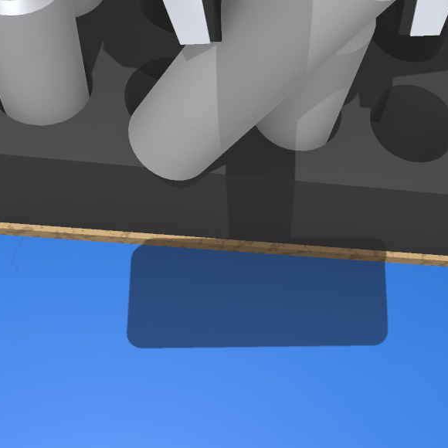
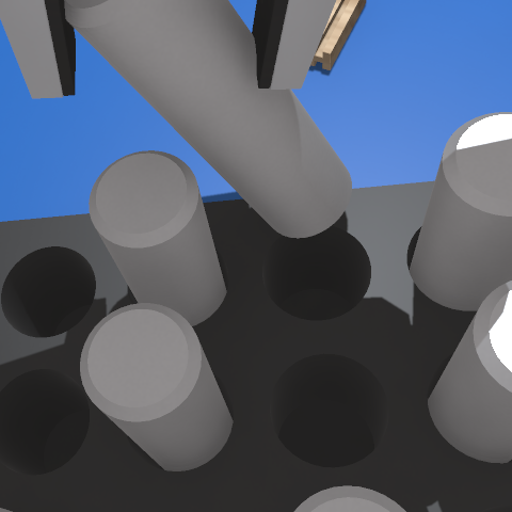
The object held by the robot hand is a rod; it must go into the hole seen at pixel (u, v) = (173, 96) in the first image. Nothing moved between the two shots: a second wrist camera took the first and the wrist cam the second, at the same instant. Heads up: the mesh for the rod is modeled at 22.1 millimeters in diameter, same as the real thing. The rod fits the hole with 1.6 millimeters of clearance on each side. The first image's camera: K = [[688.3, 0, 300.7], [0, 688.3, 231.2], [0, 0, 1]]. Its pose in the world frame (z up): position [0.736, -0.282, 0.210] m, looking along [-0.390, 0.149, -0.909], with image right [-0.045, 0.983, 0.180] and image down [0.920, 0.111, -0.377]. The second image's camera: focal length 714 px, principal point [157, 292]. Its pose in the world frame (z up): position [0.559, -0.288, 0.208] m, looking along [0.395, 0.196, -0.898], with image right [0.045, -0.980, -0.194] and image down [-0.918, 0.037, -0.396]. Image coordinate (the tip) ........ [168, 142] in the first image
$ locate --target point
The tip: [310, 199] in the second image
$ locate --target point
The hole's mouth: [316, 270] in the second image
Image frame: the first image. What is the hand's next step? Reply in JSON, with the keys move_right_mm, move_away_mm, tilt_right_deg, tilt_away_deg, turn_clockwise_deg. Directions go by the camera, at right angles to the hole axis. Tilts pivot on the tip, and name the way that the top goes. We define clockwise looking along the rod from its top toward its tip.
{"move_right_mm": 1.0, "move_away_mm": 16.6, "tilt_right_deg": -22, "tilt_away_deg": 3, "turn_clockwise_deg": 0}
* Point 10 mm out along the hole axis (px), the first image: [173, 75]
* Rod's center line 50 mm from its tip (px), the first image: [266, 37]
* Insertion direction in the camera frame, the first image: [-0.18, 0.38, 0.91]
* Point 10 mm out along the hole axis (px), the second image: [316, 252]
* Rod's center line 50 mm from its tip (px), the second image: [208, 78]
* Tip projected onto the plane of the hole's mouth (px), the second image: [310, 210]
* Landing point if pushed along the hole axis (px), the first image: [168, 151]
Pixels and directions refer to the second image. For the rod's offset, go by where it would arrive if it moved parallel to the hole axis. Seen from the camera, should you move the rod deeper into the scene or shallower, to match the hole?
Shallower
